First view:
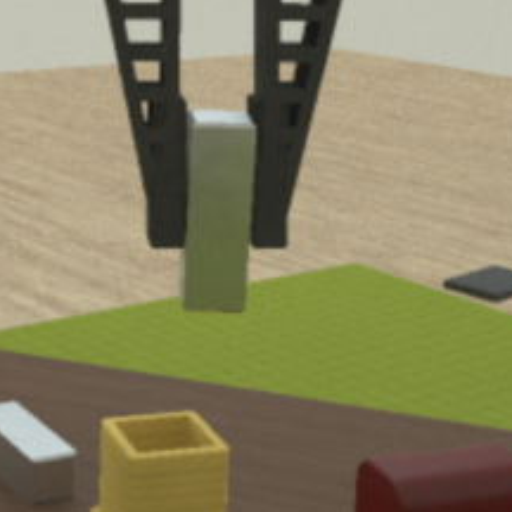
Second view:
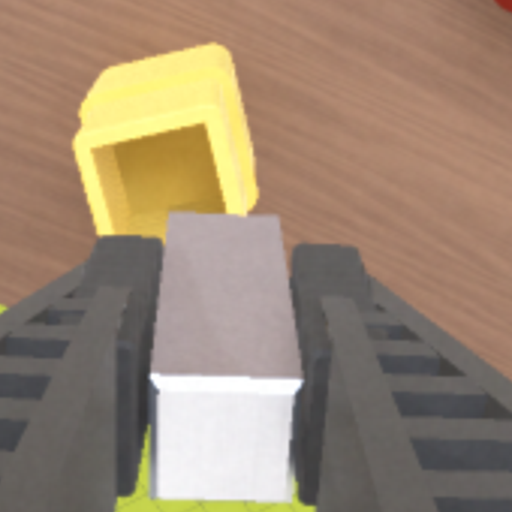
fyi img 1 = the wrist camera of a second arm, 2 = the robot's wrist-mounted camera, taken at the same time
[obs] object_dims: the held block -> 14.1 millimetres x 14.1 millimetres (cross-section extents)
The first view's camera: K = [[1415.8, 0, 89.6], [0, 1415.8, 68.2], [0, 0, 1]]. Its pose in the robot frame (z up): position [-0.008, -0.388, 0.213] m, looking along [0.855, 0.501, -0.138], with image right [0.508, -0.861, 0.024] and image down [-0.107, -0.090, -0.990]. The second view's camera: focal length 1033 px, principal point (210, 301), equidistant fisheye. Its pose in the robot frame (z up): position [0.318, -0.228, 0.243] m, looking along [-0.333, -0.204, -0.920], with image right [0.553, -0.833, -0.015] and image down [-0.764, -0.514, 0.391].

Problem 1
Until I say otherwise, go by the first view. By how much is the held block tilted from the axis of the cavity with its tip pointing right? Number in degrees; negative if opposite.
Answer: -1
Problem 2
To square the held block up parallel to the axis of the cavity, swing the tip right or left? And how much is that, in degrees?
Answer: Right, 1°
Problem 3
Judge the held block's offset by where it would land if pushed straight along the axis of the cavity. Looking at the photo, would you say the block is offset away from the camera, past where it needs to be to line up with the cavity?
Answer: Yes
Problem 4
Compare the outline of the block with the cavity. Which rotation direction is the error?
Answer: Clockwise
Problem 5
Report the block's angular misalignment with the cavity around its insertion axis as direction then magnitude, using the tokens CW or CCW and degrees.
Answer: CW 15
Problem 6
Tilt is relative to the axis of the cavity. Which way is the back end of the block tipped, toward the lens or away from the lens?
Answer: Toward the lens
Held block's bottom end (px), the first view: (210, 302)
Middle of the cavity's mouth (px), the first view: (164, 433)
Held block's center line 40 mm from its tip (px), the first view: (220, 132)
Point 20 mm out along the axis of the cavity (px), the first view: (166, 350)
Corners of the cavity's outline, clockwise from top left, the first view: (113, 421), (188, 414), (217, 445), (137, 453)
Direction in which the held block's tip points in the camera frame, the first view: [-0.04, 0.98, 0.18]
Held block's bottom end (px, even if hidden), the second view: (221, 261)
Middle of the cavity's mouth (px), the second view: (161, 190)
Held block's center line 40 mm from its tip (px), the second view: (223, 426)
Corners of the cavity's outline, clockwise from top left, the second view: (89, 148), (205, 121), (232, 232), (119, 256)
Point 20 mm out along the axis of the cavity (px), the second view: (153, 231)
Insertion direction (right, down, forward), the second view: [0.02, -0.39, 0.92]
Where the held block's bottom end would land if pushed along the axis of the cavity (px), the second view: (222, 191)
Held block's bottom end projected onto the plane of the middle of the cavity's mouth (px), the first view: (205, 433)
